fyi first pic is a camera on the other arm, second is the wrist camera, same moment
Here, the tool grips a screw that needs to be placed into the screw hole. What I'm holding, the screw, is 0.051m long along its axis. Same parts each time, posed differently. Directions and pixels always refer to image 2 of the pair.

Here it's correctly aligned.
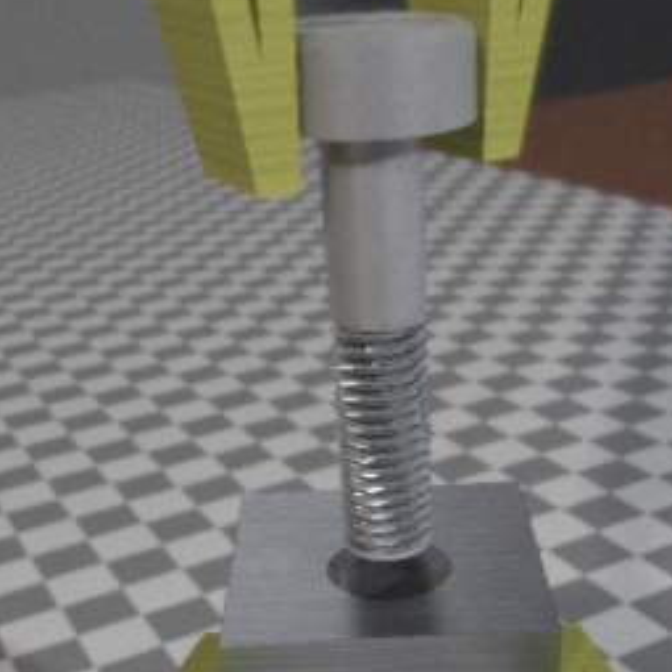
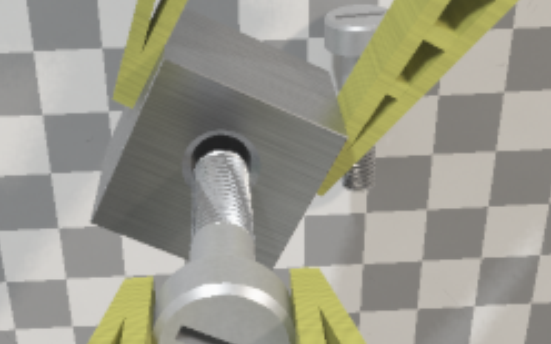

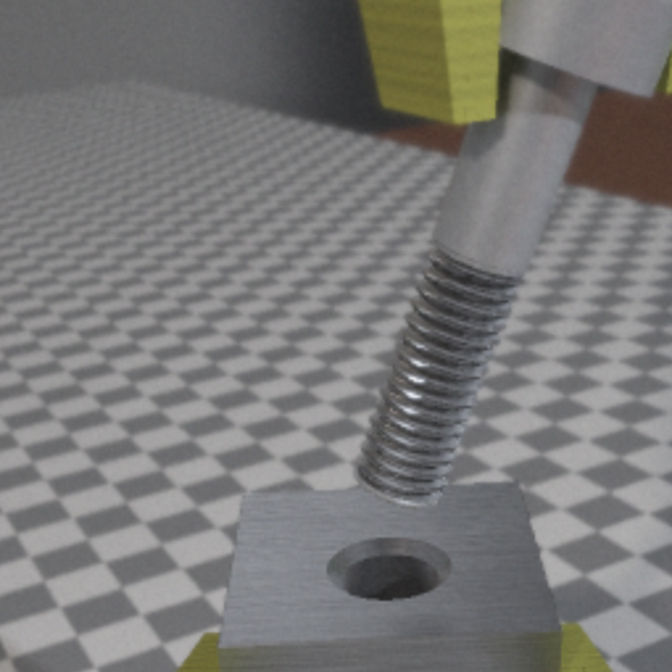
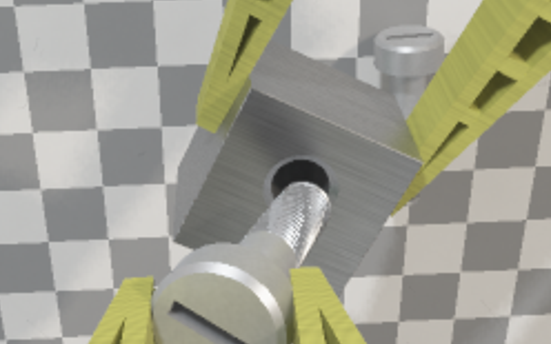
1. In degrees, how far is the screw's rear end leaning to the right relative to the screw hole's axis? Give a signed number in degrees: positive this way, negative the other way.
-16

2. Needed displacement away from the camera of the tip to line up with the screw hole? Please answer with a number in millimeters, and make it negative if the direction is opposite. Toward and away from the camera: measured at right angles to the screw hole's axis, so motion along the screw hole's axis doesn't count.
+1.9
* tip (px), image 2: [304, 208]
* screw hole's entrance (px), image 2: [300, 189]
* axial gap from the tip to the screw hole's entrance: 10.7 mm
